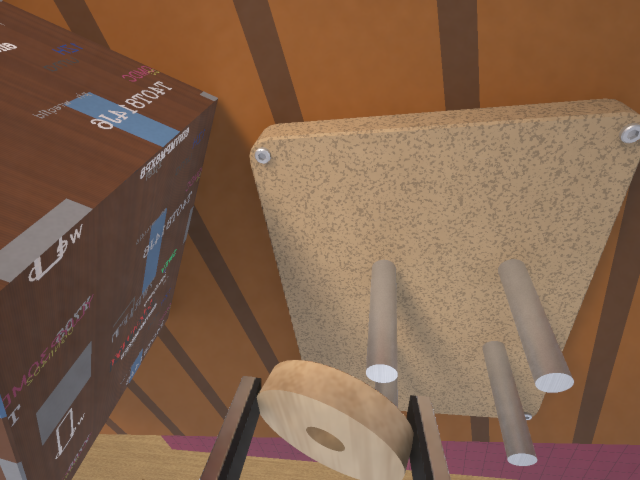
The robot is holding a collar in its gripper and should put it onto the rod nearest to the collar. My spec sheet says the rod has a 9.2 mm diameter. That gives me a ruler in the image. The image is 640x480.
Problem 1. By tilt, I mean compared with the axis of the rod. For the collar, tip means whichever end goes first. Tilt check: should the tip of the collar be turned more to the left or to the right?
left
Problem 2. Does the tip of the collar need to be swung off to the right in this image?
No.
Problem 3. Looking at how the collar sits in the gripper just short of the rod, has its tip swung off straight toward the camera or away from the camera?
Its tip has swung 4° toward the camera.
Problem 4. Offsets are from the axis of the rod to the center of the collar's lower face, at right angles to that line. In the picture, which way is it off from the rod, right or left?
left
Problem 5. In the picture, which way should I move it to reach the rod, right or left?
right
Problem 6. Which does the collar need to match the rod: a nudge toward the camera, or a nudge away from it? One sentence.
It needs a nudge away from the camera.
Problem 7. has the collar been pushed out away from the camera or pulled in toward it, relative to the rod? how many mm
pulled in toward the camera, 4.7 mm
